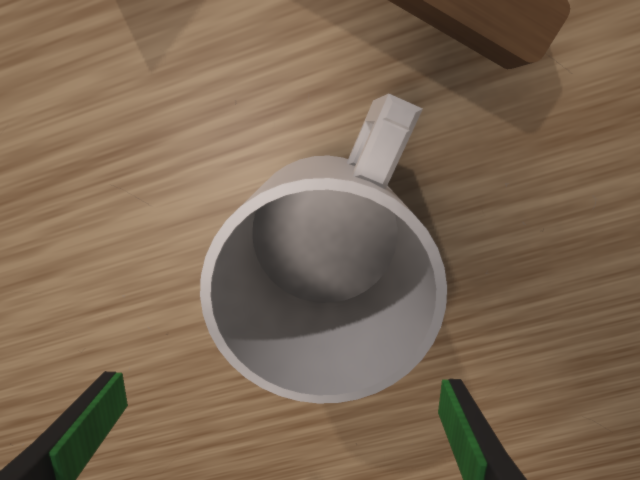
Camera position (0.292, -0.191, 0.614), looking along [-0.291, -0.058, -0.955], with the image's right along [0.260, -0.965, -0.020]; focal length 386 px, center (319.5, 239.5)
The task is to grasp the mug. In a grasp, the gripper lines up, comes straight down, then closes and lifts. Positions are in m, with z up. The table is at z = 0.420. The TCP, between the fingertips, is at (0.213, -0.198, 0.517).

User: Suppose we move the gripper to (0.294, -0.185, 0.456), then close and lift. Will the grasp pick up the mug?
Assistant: Yes

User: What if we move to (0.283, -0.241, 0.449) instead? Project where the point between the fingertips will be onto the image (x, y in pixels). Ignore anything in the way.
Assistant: (436, 175)

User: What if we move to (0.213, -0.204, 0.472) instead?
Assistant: (308, 323)

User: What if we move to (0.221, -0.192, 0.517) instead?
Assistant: (268, 365)

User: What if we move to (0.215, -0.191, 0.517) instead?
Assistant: (259, 380)

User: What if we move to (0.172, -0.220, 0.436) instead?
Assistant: (320, 361)

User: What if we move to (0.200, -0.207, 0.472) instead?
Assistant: (306, 351)
